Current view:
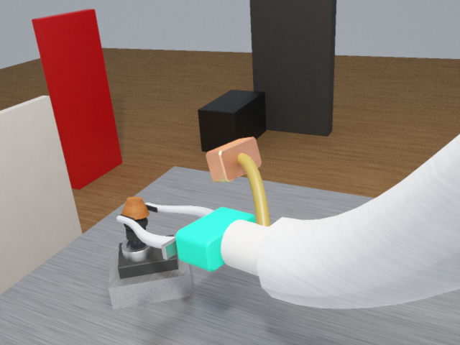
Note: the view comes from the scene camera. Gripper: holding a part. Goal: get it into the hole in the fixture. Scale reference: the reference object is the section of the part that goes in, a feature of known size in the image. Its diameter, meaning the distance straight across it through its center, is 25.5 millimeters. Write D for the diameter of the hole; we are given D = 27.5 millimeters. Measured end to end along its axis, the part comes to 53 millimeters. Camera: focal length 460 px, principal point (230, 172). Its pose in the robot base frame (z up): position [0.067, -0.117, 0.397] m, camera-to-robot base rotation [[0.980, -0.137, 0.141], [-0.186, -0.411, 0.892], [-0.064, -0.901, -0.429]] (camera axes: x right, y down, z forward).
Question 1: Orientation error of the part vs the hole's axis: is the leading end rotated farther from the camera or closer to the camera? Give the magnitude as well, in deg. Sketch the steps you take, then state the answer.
If it were straight, the part would be seen about 58° from end-on
It's seen about 66° from end-on
Its top leans 66 - 58 = 8° farther from the camera, so its leading end points closer to the camera
Final answer: closer, 8°

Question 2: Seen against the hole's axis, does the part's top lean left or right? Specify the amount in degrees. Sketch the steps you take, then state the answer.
Leading end at (136, 237)
50 mm back along its center line: (134, 201)
If it were straight, that would be at (130, 203)
The difference has a component of 4.7 px right
At about 0.82 px/mm, that's 4.7 / 0.82 = 5.7 mm
Its top leans asin(5.7 / 50) = 7° that way, so its leading end points left
Final answer: right, 7°

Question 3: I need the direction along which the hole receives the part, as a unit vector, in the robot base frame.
[0.00, 0.00, -1.00]

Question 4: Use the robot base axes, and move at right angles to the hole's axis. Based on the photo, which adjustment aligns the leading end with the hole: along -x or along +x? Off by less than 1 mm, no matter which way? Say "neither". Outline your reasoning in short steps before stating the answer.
Move right ≈ -0.4 mm, along [1.00, 0.09, 0.00]
Move farther from the camera ≈ -3.5 mm, along [-0.09, 1.00, 0.00]
x: -0.4 × 1.0 + -3.5 × -0.09 = -0.1 mm
Final answer: neither

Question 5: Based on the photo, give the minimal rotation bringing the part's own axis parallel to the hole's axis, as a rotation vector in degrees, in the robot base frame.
[8, -6, 0]

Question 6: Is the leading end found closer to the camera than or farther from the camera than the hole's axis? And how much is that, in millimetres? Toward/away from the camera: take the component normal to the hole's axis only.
Hard to tell from this view: somewhere between 1.0 mm farther and 11.0 mm farther. A closer look or another angle would help.
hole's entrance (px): (137, 243)
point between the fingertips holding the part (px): (132, 211)
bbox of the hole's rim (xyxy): [126, 237, 147, 249]
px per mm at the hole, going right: 0.8
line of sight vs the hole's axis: 57°
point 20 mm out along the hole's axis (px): (134, 230)
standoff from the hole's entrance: 7.1 mm
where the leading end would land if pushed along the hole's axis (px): (137, 242)
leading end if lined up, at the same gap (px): (136, 238)
